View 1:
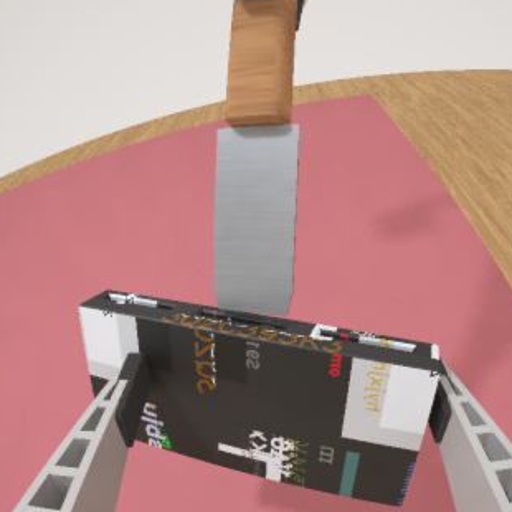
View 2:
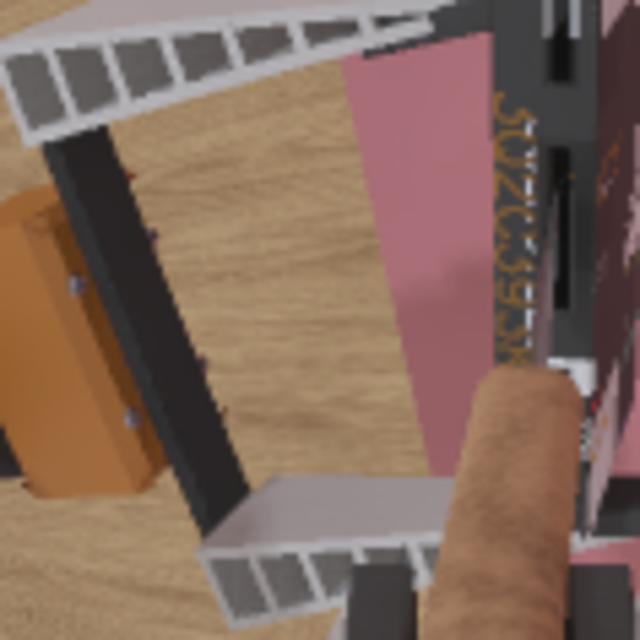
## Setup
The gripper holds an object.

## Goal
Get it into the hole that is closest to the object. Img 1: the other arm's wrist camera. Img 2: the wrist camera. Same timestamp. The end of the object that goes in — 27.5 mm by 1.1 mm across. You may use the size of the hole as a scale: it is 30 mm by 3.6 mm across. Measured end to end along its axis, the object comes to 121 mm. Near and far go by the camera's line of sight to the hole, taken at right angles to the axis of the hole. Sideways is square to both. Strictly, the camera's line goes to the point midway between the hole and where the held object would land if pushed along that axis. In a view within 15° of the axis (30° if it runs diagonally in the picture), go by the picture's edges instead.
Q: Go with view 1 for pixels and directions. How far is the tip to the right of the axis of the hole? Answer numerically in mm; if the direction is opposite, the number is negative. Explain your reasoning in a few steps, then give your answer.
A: Tip at (251, 312), hole at (241, 318)
Gap along the axis ≈ 2.9 mm
Pushed straight in, it lands at (251, 320)
Its miss has a component of 10.1 px to the right
Scale that way ≈ 3.03 px/mm
Offset = 10.1 / 3.03 = 3.3 mm
So: +3.3
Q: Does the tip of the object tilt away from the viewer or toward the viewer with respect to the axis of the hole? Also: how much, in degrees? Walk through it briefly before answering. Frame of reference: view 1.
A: If it were straight, the object would be seen about 67° from end-on
It's seen about 77° from end-on
Its tail end leans 77 - 67 = 10° away from the viewer, so its tip points toward the viewer
So: 10 degrees toward
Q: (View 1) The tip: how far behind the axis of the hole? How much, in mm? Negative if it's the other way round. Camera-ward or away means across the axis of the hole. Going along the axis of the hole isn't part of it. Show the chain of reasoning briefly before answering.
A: View 1: tip at (251, 312), hole at (241, 318)
View 2: tip at (553, 260), hole at (558, 233)
Let g be the gap along the axis, d the offset away from view 1's camera, and s the offset to the right in view 1
s ≈ 3.3 mm
In view 1 it looks 2.1 mm out along the axis: 0.92 g + 0.4 d - 0.01 s = 2.1
In view 2 it looks 4.4 mm out along the axis: 0.45 g - 0.64 d + 0.63 s = 4.4
Solving: g = 3.0 mm, d = -1.5 mm
So: -1.5
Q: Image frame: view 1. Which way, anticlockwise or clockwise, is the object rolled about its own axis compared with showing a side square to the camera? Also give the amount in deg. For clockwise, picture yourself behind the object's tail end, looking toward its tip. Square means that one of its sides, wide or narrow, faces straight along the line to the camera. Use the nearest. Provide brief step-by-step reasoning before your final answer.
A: Across its tip, its midline runs from (219, 308) to (285, 316)
Square to the camera, that would run from (215, 311) to (287, 313)
So it's rolled about 23° clockwise
So: 23 degrees clockwise
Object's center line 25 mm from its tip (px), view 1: (253, 235)
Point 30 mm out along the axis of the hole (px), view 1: (242, 229)
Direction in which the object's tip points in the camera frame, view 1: [-0.04, 0.96, 0.27]
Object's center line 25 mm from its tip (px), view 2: (544, 320)
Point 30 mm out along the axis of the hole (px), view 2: (518, 312)
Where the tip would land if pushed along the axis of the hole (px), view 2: (557, 253)
